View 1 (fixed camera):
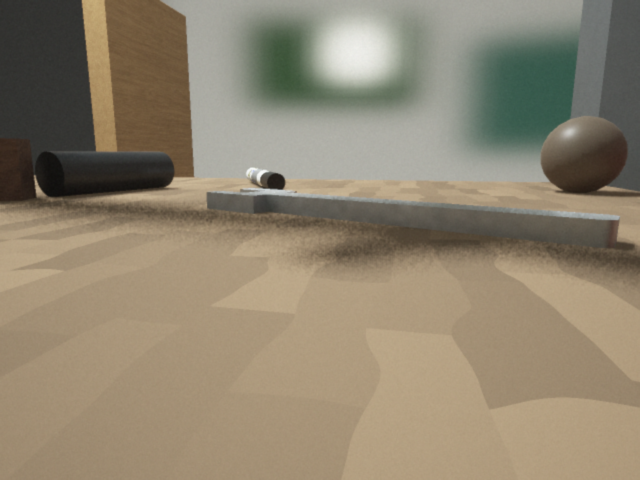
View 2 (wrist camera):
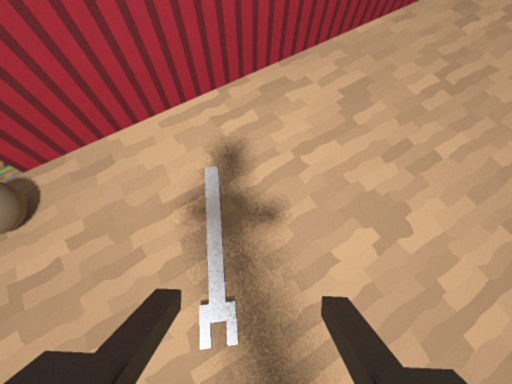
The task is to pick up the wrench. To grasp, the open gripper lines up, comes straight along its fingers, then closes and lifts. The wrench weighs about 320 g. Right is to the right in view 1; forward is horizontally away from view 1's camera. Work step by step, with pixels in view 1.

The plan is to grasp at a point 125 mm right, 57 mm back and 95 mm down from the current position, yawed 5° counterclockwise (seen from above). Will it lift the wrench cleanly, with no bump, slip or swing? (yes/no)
Open fingertips: [509, 19] and [559, 55]
Their height above the table: 73 mm
Way in: clear.
Between the pads: nothing. They close 68 mm short of it.
Answer: no
